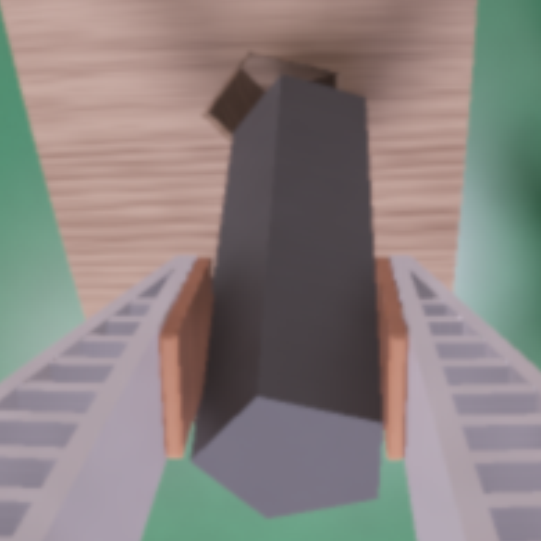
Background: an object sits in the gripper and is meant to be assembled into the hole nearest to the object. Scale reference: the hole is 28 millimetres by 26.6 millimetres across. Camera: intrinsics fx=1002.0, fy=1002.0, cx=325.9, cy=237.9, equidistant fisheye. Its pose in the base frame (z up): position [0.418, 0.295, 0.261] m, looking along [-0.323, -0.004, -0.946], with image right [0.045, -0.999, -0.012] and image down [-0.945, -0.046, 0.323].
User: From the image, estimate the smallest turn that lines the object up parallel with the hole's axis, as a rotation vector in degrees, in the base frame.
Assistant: [0, -4, 0]
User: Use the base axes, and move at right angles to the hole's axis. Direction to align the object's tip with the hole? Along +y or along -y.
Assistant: +y
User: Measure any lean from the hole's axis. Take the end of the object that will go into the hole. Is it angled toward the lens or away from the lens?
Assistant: Away from the lens
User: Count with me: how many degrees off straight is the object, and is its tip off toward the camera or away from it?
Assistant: 4 degrees, away from the camera.
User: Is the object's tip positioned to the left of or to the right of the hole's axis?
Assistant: Right
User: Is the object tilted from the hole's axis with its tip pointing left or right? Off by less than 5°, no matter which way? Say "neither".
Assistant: neither
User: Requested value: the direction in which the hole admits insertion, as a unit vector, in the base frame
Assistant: [0.42, 0.03, -0.91]
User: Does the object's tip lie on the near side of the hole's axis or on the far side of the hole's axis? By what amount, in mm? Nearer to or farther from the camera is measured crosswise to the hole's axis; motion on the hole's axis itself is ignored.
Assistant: Near side, 1 mm
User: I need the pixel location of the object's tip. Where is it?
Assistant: (305, 134)
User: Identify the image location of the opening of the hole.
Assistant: (279, 113)
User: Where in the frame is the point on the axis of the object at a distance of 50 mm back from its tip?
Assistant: (299, 313)
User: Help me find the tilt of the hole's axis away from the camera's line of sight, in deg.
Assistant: 37°
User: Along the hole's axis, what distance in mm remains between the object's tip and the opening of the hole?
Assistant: 8 mm
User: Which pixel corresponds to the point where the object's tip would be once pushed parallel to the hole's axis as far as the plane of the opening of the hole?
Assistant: (306, 108)
